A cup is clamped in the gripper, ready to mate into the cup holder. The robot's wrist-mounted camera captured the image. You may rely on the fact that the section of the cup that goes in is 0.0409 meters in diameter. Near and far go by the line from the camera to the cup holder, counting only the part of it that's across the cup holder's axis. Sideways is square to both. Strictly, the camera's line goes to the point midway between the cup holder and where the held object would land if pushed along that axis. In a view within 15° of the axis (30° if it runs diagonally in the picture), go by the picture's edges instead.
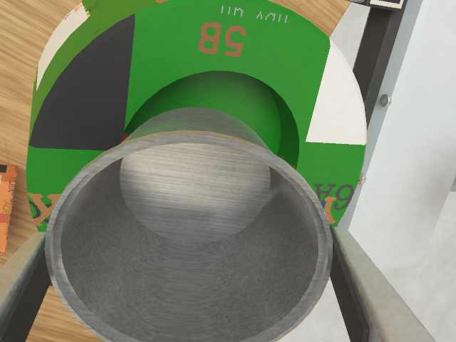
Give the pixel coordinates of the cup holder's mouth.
[212, 164]
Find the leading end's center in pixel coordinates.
[195, 180]
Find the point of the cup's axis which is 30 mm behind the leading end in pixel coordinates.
[191, 252]
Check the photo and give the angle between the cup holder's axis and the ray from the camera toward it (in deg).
31 degrees
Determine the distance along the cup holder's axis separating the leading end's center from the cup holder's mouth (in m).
0.0082 m
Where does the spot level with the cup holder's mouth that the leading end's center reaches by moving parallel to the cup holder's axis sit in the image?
[188, 167]
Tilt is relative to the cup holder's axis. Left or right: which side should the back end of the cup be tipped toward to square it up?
Right
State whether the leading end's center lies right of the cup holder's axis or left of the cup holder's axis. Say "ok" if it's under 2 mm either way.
left
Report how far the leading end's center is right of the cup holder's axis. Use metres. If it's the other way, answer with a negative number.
-0.0062
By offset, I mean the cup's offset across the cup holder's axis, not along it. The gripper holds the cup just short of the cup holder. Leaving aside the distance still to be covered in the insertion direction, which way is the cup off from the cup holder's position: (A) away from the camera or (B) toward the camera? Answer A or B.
B
